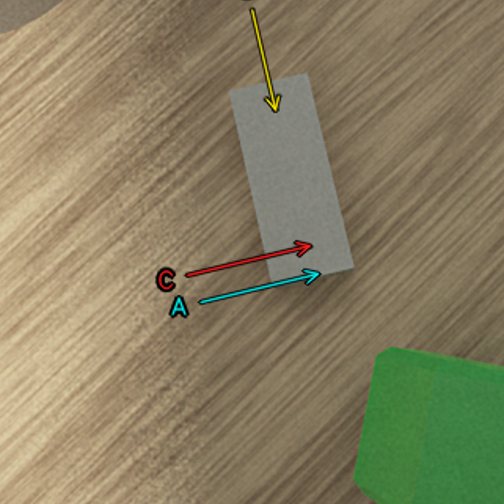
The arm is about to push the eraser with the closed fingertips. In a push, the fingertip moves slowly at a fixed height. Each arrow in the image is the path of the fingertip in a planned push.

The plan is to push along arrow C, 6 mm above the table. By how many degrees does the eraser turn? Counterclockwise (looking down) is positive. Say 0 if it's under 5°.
26

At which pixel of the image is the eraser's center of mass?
(292, 182)

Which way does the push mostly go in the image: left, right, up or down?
right

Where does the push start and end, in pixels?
From (187, 275) to (309, 245)
